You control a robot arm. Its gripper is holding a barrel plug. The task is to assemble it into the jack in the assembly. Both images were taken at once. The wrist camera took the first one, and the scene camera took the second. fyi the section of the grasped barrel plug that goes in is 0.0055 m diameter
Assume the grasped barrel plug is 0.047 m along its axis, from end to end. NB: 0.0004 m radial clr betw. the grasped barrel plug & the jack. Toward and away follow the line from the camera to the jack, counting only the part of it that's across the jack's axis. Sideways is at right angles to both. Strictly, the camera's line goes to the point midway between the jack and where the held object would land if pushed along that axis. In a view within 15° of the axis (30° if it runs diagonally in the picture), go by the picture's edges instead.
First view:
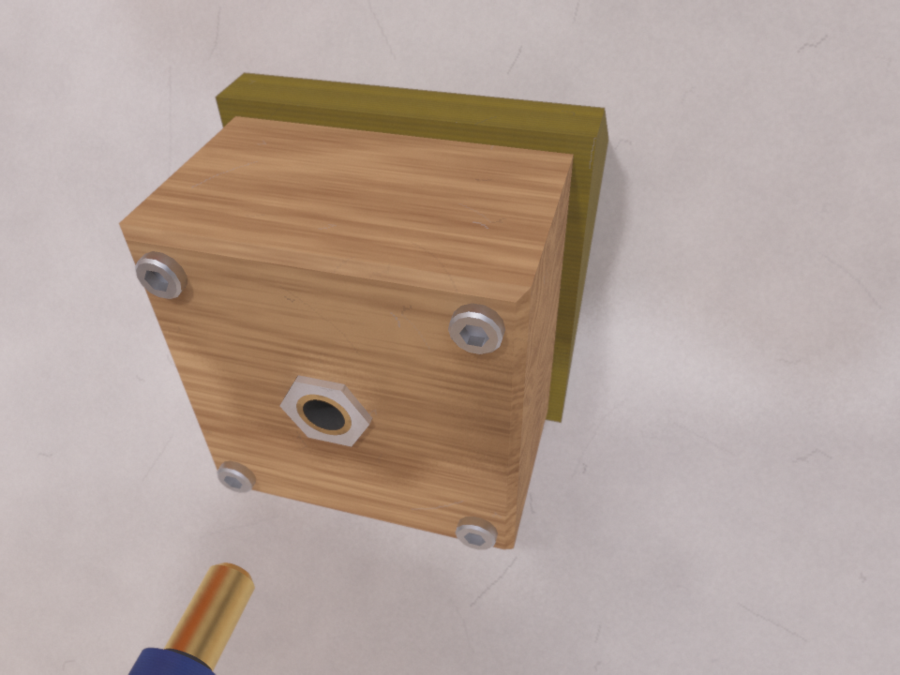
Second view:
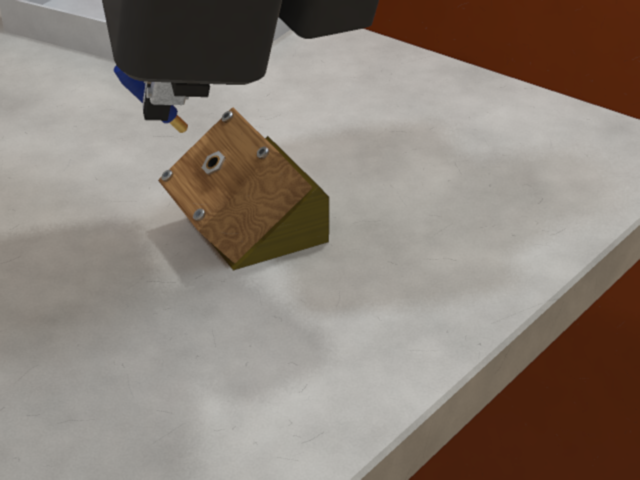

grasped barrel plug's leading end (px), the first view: [235, 572]
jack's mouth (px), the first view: [323, 415]
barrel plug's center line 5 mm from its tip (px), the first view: [212, 614]
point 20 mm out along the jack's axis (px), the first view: [256, 539]
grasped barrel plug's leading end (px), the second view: [184, 129]
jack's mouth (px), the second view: [212, 162]
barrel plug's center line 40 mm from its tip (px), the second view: [129, 77]
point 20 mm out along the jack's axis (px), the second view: [188, 138]
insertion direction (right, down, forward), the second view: [0.52, 0.52, 0.68]
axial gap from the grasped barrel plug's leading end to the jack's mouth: 25 mm
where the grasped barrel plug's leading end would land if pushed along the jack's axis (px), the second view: [215, 160]
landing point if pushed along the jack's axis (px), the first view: [325, 407]
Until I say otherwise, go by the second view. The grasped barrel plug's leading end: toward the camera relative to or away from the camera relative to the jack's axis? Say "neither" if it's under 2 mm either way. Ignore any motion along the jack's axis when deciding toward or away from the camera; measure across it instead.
neither
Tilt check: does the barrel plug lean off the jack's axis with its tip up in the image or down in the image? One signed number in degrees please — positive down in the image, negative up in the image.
-1
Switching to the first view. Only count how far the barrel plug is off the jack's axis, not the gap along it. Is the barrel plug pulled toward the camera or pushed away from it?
pulled
